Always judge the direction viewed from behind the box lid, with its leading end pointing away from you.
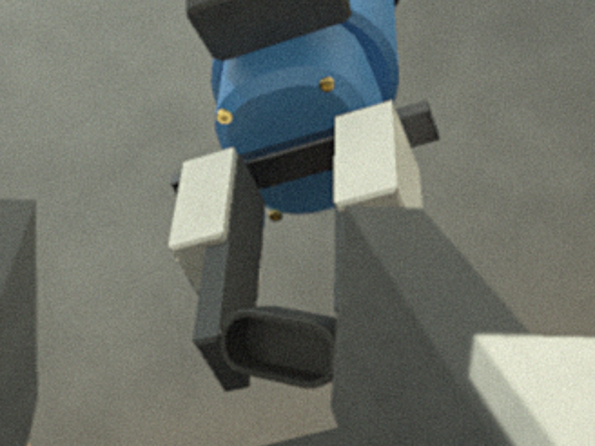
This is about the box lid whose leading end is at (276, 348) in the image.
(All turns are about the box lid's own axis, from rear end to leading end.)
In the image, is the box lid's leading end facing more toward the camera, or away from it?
toward

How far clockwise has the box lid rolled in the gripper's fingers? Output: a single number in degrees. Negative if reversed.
-22.2
